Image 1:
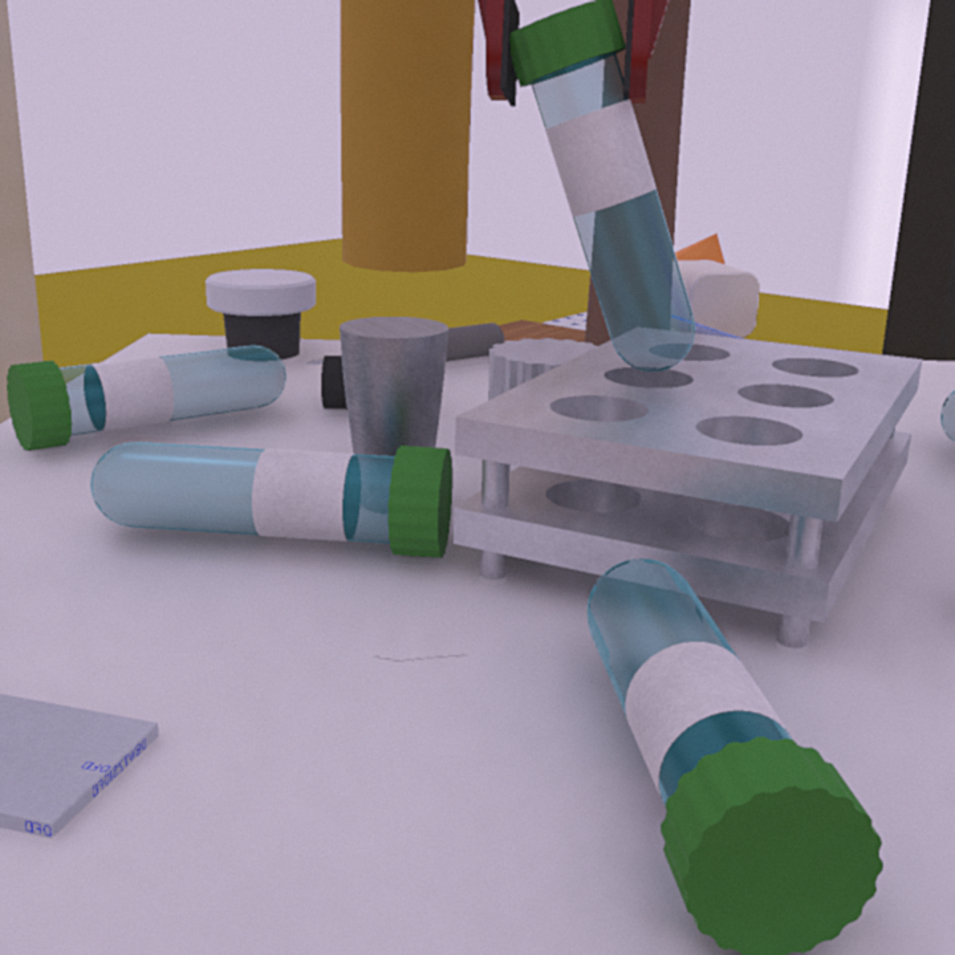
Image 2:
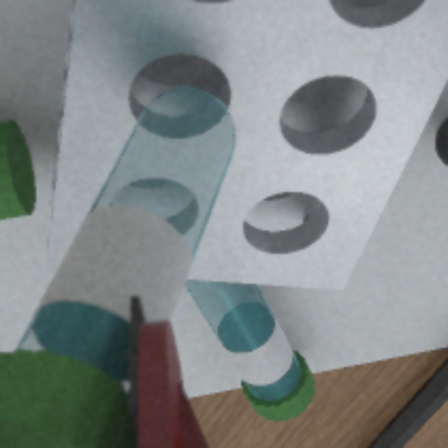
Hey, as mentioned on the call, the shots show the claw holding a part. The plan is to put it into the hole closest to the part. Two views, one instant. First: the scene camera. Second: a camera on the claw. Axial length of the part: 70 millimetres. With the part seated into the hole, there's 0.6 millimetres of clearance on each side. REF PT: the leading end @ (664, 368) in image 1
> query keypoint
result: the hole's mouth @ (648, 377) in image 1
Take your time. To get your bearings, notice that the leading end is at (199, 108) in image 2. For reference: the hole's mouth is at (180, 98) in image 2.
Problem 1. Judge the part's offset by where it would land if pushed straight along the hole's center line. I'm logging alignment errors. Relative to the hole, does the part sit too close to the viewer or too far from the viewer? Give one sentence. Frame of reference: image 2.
It sits too far from the viewer.

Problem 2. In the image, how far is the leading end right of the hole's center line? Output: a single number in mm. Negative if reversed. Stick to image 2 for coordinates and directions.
3

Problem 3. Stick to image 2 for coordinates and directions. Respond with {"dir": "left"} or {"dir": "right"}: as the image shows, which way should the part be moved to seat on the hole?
{"dir": "left"}

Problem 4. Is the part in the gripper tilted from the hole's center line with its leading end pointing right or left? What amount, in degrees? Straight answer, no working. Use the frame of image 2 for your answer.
right, 21°

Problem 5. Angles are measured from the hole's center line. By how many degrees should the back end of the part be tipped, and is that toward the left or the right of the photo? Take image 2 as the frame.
21°, toward the right.

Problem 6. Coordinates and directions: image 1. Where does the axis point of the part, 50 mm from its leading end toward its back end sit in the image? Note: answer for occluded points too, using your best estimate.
(589, 122)

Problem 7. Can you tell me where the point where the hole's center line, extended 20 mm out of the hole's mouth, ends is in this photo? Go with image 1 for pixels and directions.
(655, 278)

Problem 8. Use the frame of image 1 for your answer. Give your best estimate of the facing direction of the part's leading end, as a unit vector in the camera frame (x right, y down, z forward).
[0.32, 0.92, 0.23]

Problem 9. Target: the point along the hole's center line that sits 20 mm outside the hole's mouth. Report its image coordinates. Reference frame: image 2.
(189, 172)

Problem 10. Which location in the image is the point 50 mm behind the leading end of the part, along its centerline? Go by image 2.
(96, 334)

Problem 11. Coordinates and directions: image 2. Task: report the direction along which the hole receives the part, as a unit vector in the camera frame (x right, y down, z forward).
[-0.11, -0.69, 0.71]

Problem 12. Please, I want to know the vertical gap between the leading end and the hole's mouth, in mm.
2 mm

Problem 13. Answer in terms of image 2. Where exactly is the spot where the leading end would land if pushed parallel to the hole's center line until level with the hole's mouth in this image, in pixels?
(198, 101)

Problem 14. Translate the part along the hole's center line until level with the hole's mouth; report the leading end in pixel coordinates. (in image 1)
(663, 379)

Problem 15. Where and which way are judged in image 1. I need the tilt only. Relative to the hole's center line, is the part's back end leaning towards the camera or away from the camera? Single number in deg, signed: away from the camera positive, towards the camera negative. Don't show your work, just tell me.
1

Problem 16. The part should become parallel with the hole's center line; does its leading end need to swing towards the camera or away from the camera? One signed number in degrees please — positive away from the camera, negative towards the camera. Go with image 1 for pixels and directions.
1
